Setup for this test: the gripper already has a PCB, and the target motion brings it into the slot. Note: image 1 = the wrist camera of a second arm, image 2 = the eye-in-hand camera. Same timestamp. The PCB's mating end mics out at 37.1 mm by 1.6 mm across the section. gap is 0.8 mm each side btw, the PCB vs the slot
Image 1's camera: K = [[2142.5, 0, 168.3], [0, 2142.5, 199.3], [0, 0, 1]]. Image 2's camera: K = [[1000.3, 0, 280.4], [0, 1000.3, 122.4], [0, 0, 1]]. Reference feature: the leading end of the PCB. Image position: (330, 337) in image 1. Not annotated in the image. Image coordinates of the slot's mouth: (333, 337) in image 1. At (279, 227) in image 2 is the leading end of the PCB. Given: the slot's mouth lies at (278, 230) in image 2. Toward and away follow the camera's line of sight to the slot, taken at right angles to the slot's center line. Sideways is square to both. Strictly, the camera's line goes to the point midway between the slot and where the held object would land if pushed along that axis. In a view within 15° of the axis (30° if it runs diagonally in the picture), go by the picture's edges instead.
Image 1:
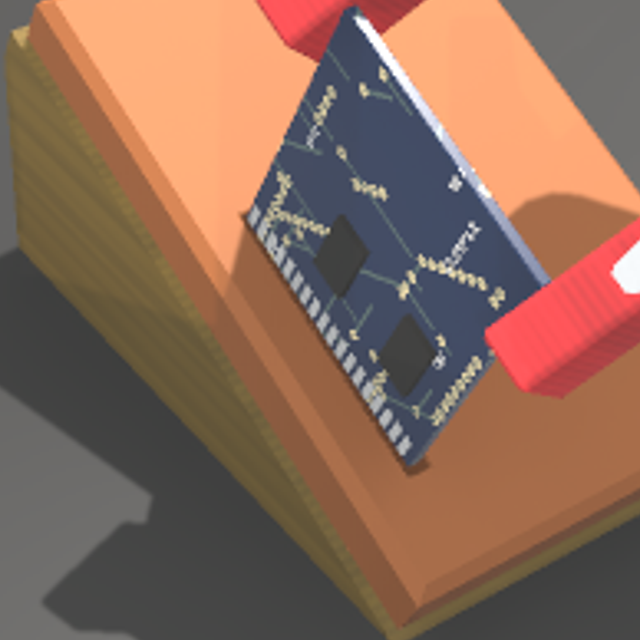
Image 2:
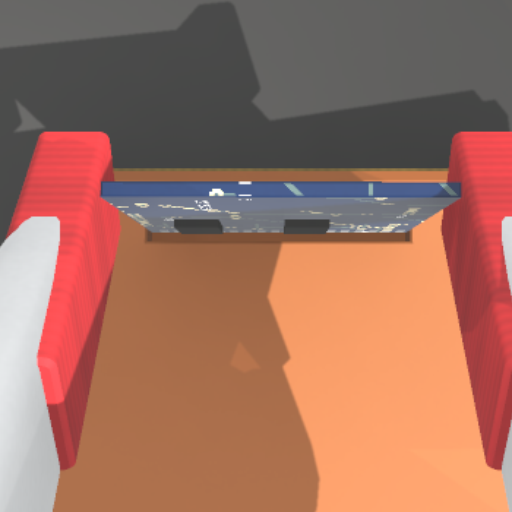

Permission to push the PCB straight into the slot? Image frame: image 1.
Yes. It's lined up and straight, so slide it straight in.
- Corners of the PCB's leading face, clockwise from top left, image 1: (245, 218), (256, 213), (418, 462), (407, 467)
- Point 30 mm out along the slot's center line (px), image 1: (408, 213)
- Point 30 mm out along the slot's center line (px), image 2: (278, 209)
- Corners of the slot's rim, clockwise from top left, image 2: (147, 219), (410, 219), (410, 241), (146, 241)
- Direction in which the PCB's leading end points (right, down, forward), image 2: [-0.01, 0.19, 0.98]
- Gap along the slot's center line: 0.2 mm
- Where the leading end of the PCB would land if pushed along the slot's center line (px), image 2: (279, 227)
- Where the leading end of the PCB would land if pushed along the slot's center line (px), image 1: (329, 338)
